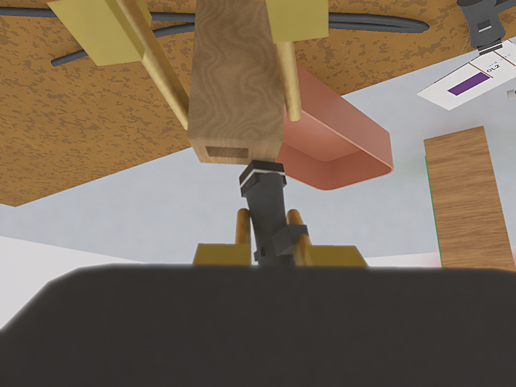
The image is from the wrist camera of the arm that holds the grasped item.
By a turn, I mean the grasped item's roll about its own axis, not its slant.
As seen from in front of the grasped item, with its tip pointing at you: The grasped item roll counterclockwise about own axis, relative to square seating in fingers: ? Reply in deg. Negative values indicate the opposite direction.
23
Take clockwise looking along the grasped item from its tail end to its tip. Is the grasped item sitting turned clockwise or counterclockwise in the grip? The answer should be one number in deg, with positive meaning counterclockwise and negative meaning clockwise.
-23
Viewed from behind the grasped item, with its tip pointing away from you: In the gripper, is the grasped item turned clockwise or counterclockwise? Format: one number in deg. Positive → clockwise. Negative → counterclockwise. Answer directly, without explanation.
23
